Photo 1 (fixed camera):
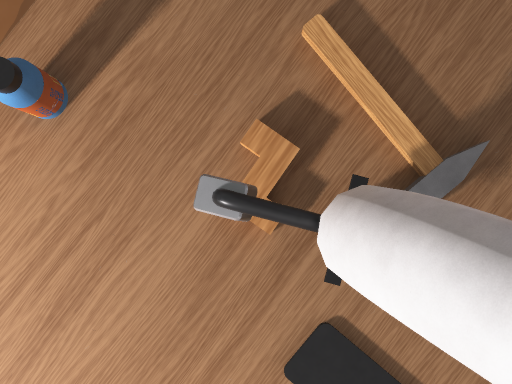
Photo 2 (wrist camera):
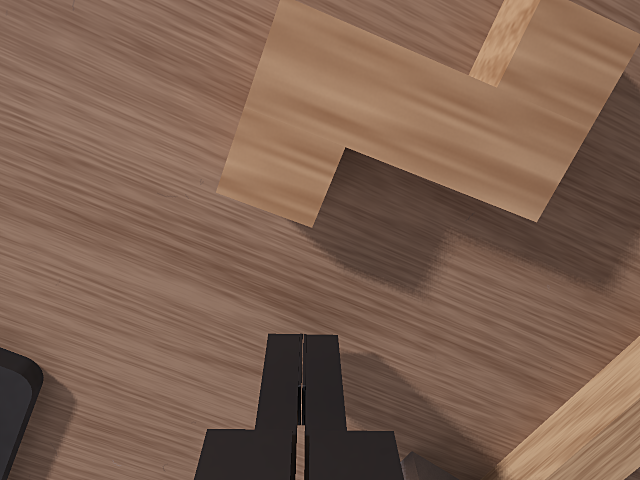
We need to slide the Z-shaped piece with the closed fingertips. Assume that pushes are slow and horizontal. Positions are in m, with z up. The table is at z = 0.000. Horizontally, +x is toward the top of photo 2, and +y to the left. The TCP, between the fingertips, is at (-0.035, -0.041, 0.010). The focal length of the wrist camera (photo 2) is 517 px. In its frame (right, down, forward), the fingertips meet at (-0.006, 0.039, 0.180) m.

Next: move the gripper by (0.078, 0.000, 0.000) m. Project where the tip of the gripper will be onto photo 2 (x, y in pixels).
(299, 124)

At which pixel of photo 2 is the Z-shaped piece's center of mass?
(410, 111)

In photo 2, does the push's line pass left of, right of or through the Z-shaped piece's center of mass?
Left of it

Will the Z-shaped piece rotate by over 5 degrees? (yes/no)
yes
